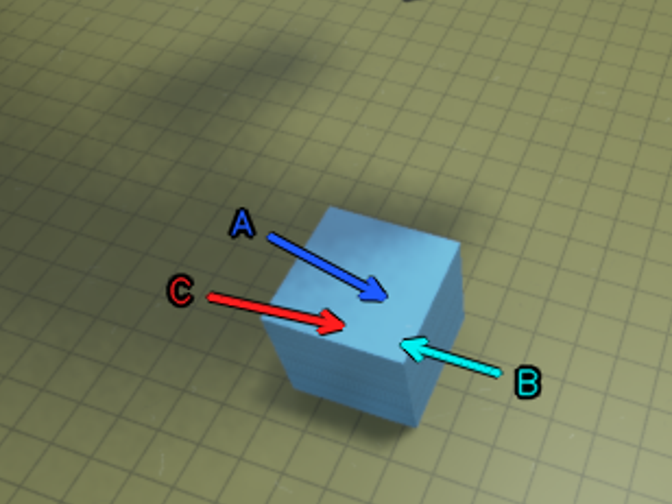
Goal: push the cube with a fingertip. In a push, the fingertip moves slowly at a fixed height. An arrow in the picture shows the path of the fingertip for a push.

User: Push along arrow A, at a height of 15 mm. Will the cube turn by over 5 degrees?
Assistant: Yes
